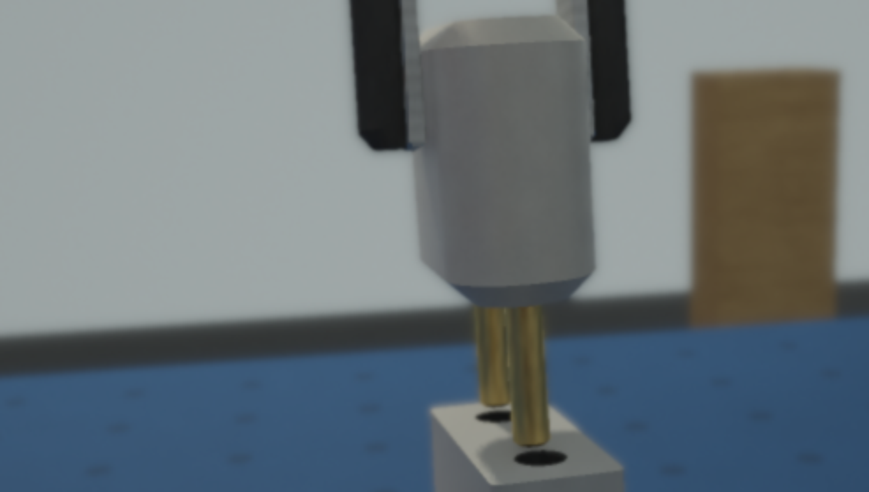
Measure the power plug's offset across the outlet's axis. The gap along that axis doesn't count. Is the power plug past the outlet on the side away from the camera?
Yes
